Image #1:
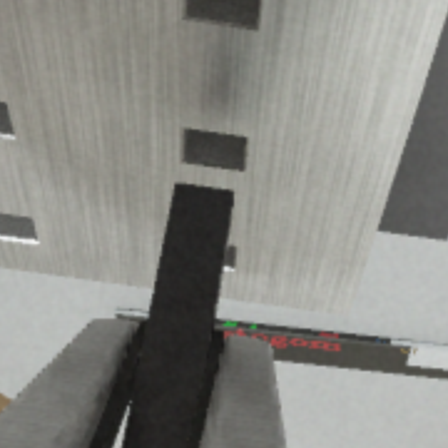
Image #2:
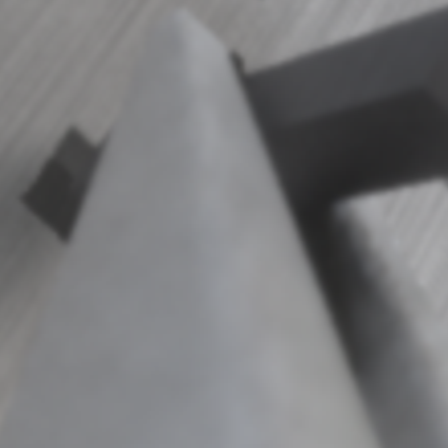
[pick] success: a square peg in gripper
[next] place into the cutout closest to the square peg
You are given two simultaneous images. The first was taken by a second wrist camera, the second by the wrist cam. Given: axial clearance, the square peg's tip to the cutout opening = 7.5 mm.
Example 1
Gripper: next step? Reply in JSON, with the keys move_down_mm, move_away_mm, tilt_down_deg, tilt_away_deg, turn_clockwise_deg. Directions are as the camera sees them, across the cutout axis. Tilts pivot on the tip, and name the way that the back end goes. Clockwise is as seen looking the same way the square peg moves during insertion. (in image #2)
{"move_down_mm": -0.2, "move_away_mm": 0.2, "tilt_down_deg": 0, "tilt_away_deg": 0, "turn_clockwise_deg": 0}
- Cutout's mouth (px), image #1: [213, 150]
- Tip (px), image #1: [204, 199]
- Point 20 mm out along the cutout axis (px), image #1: [187, 292]
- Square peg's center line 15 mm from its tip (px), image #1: [184, 310]
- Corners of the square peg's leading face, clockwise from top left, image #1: [175, 180], [235, 189], [232, 217], [175, 209]
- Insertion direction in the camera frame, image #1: [0.10, -0.81, 0.57]
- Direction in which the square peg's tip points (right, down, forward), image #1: [0.10, -0.81, 0.57]
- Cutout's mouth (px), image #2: [81, 192]
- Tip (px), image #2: [121, 183]
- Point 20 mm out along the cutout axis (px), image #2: [202, 158]
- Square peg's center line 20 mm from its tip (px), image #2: [252, 146]
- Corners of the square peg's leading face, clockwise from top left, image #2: [115, 118], [175, 177], [128, 250], [65, 189]
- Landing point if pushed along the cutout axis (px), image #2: [79, 195]
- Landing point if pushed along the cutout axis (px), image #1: [213, 149]
